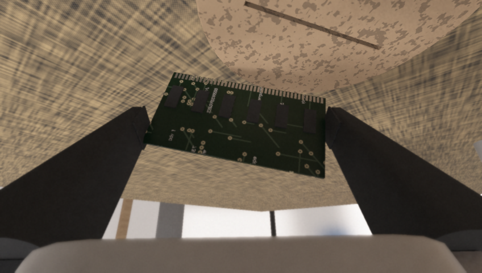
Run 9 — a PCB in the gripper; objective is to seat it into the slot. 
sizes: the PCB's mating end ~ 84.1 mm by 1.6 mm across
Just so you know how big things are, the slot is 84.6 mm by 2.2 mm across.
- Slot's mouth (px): (321, 29)
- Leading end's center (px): (248, 85)
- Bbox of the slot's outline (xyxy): [247, 2, 380, 50]
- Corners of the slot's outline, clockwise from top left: (248, 2), (380, 47), (377, 50), (247, 7)
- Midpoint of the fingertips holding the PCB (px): (237, 119)
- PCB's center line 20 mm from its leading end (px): (241, 115)
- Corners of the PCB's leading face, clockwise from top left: (177, 72), (321, 97), (320, 99), (178, 74)
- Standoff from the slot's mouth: 22.5 mm
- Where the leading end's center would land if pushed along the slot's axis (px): (246, 54)
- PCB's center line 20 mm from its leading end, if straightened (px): (249, 117)
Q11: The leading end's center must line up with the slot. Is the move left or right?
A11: Right
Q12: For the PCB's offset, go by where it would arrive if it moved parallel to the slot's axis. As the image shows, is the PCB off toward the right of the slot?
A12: No
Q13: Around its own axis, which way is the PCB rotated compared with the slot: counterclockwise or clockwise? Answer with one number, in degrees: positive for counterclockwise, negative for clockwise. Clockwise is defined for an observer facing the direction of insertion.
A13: 18
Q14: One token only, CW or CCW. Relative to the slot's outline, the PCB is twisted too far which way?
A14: CCW
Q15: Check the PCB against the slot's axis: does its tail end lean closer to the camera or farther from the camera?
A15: Closer
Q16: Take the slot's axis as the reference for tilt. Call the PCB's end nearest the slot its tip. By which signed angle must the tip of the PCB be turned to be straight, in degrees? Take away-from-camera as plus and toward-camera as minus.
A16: -7°
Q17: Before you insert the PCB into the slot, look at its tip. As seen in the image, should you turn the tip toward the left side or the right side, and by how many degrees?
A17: The left side, 11 degrees
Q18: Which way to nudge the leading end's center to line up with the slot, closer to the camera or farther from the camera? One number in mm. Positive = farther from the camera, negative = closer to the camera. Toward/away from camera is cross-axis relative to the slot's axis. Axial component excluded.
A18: -5.3
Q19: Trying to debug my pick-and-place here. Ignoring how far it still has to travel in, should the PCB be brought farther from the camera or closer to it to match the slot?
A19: Closer
